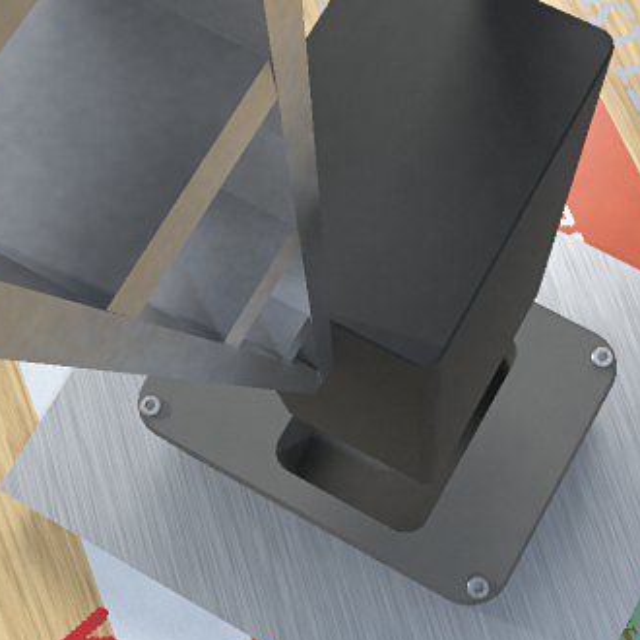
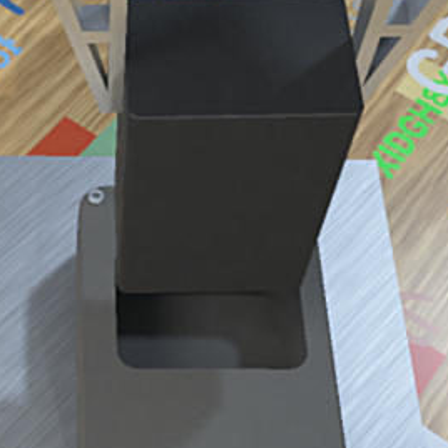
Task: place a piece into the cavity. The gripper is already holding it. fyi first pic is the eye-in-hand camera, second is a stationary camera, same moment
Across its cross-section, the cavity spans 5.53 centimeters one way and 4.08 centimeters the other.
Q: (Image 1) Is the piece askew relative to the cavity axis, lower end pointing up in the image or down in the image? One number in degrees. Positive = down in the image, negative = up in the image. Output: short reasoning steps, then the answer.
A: Lower end at [414, 346]
50 mm back along its center line: [407, 230]
If it were straight, that would be at [403, 242]
The difference has a component of 11.3 px up in the image
At about 6.46 px/mm, that's 11.3 / 6.46 = 1.7 mm
Its tail end leans asin(1.7 / 50) = 2° that way, so its lower end points down in the image
=> 2
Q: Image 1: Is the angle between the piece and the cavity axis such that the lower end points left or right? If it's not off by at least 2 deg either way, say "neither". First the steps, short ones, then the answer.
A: Lower end at [414, 346]
50 mm back along its center line: [407, 230]
If it were straight, that would be at [403, 242]
The difference has a component of 4.6 px right
At about 6.85 px/mm, that's 4.6 / 6.85 = 0.7 mm
Its tail end leans asin(0.7 / 50) = 1° that way, so its lower end points left
=> neither
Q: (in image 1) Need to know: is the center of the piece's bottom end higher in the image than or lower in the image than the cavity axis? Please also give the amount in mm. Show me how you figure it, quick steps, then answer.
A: Lower end at [414, 346], cavity at [396, 400]
Gap along the axis ≈ 33.2 mm
Pushed straight in, it lands at [418, 388]
Its miss has a component of 12.1 px up in the image
Scale that way ≈ 4.02 px/mm
Offset = 12.1 / 4.02 = 3.0 mm
=> higher, 3.0 mm
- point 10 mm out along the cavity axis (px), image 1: [394, 390]
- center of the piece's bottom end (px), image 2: [205, 237]
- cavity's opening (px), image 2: [209, 306]
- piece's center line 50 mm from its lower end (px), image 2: [227, 121]
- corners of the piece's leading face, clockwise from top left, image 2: [113, 186], [288, 183], [303, 290], [118, 294]
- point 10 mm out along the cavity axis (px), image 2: [213, 289]
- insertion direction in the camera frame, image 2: [-0.04, 0.48, 0.88]
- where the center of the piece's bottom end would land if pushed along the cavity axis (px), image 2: [190, 297]
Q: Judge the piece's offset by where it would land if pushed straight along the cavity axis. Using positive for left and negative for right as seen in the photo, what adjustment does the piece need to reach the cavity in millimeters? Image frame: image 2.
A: -5.9 mm
